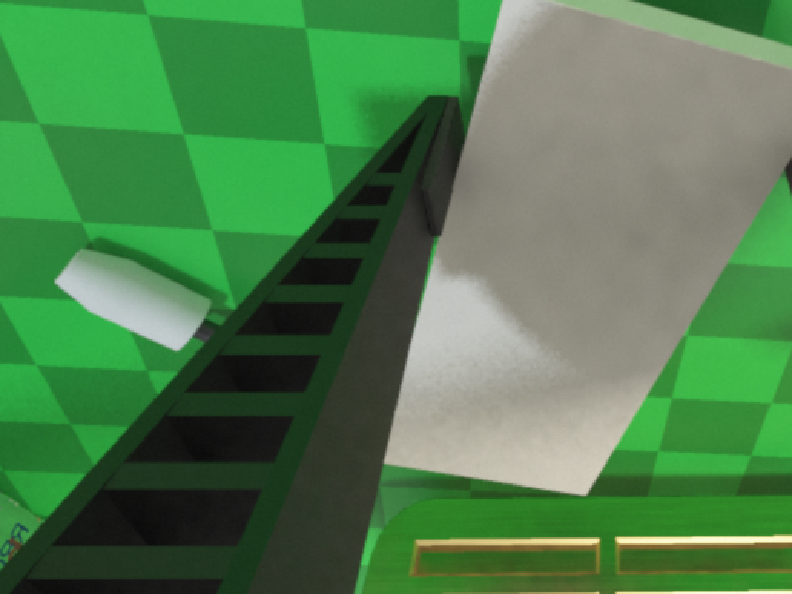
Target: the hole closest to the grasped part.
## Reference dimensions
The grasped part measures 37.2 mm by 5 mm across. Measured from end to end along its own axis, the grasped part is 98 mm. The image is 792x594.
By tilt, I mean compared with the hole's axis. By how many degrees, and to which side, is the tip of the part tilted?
17° to the left
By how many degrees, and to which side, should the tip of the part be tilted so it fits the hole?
17° to the right
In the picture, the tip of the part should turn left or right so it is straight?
right
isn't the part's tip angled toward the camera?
no
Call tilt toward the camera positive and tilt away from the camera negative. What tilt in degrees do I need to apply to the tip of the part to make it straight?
+6°
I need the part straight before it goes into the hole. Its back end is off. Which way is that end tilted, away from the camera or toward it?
Toward the camera.
